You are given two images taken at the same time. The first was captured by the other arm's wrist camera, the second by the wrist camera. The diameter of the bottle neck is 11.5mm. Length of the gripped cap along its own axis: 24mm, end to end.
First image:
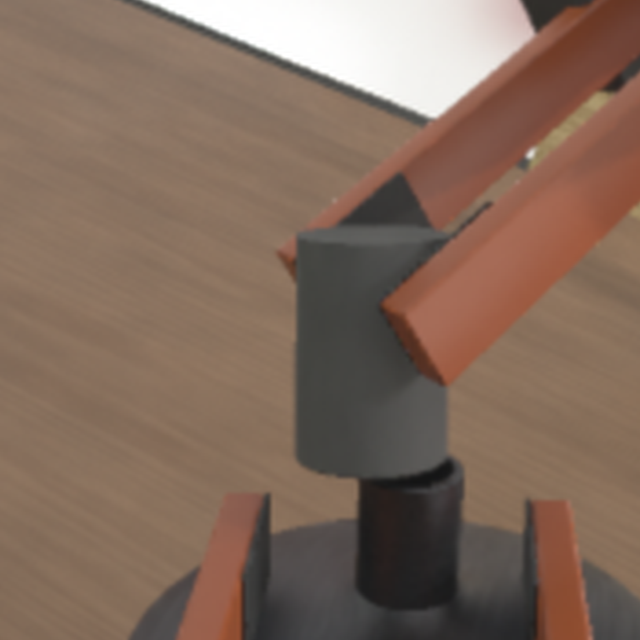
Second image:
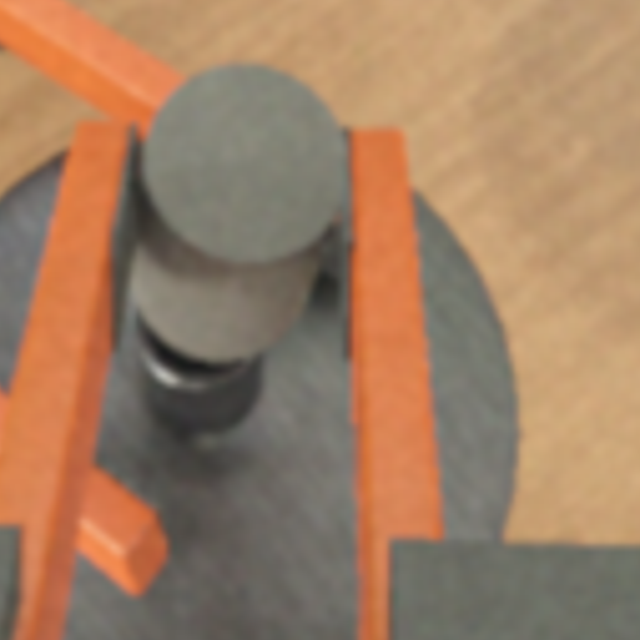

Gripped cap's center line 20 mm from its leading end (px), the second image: (242, 177)
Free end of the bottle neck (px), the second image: (199, 319)
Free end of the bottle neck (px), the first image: (411, 467)
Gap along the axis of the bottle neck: 1 mm
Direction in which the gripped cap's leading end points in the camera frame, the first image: [0.00, 1.00, 0.01]
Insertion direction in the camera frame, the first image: [-0.04, 0.99, 0.13]
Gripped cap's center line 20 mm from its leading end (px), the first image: (372, 269)
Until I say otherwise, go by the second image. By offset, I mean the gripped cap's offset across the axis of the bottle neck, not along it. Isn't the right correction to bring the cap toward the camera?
Yes
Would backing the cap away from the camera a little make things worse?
Yes
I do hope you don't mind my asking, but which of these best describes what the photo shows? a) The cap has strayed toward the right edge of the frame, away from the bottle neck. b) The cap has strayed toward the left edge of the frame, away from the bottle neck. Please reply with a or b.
a
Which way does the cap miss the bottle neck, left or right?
right
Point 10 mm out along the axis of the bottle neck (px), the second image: (195, 274)
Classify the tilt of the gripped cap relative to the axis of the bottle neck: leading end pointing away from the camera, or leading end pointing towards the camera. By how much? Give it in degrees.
Away, 3°
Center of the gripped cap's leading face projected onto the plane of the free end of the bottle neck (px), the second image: (220, 273)
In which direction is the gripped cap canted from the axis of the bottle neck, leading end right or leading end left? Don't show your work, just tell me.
Left
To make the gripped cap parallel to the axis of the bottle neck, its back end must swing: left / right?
Left
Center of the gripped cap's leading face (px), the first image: (371, 456)
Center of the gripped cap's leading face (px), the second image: (219, 266)
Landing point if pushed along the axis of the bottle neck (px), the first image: (371, 469)
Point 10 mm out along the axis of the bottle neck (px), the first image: (415, 377)
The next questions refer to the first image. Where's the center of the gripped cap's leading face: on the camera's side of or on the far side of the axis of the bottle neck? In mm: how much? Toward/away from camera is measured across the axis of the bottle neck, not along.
Camera's side, 1 mm
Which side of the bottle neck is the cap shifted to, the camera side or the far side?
The camera side, 1 mm.
